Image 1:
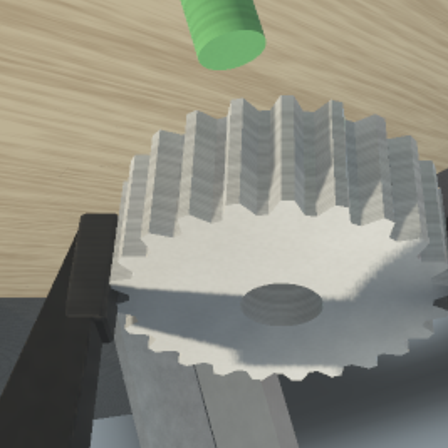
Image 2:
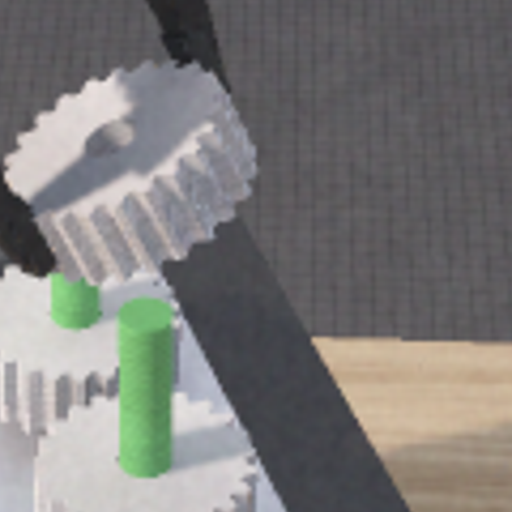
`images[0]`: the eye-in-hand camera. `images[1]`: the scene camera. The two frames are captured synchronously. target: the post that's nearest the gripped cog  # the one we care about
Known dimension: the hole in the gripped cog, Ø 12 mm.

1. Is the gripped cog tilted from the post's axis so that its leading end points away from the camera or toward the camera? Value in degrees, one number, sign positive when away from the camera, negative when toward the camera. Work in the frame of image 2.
-1
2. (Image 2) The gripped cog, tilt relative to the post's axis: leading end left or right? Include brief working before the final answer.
Leading end at (146, 203)
10 mm back along its center line: (125, 166)
If it were straight, that would be at (146, 163)
The difference has a component of 20.6 px left
At about 5.0 px/mm, that's 20.6 / 5.0 = 4.1 mm
Its rear end leans asin(4.1 / 10) = 24° that way, so its leading end points right
Final answer: Right
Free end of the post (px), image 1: (232, 50)
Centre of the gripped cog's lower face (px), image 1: (281, 208)
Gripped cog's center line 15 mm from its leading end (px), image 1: (281, 290)
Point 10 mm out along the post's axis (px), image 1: (249, 103)
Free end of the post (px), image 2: (145, 314)
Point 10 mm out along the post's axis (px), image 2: (146, 276)
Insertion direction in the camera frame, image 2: [0.03, 0.78, 0.63]
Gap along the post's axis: 28.6 mm
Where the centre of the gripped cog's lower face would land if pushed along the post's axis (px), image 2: (145, 314)
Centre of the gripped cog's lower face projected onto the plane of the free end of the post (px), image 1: (232, 50)
